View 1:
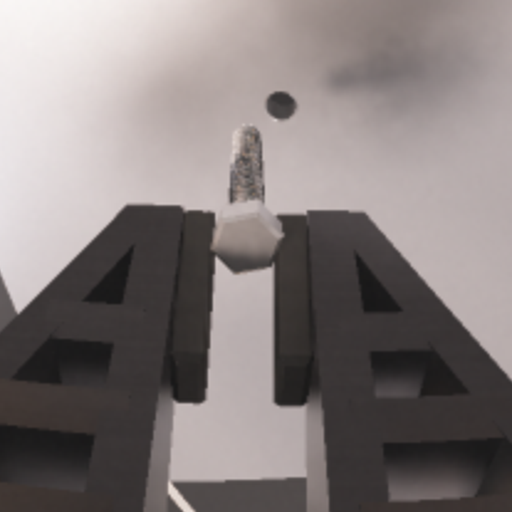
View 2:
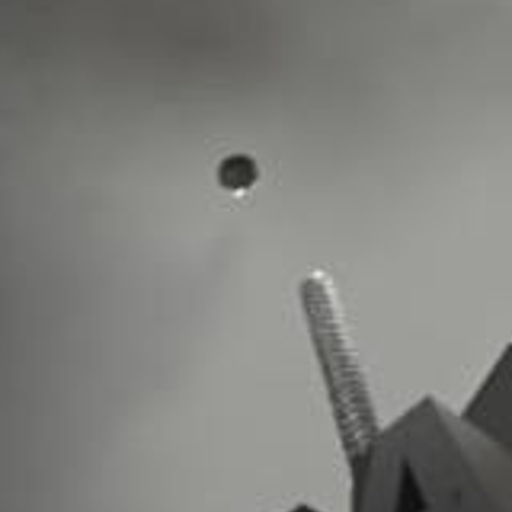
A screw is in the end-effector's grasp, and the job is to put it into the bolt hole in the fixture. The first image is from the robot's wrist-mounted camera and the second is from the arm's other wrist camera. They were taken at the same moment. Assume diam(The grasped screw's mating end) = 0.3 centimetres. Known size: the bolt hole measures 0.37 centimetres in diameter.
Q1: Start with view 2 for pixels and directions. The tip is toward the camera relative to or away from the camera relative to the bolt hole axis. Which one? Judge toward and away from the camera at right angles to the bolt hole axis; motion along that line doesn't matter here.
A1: away
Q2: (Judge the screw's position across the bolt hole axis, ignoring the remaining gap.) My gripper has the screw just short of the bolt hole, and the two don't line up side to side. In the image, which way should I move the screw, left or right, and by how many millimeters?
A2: Left, 4.0 mm
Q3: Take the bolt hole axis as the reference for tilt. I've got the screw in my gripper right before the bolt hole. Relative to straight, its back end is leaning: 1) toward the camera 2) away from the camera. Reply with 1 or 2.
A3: 2
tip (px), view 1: [247, 137]
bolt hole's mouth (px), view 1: [280, 106]
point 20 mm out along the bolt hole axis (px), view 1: [262, 188]
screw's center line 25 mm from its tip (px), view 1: [246, 241]
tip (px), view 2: [316, 284]
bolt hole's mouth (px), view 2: [238, 174]
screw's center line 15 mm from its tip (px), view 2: [363, 444]
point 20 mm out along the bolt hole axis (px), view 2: [266, 309]
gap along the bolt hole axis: 16.5 mm
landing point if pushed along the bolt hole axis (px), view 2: [285, 178]
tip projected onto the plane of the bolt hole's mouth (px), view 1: [265, 76]
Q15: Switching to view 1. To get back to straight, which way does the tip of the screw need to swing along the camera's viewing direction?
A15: Toward the camera
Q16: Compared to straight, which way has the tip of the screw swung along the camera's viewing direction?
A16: Away from the camera
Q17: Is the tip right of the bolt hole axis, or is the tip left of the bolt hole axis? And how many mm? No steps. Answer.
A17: left, 2.8 mm
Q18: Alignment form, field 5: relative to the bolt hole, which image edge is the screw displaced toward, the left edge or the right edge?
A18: Left edge
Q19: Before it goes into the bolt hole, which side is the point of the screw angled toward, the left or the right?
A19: It's angled toward the left.
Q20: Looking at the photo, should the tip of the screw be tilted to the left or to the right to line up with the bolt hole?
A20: To the right.
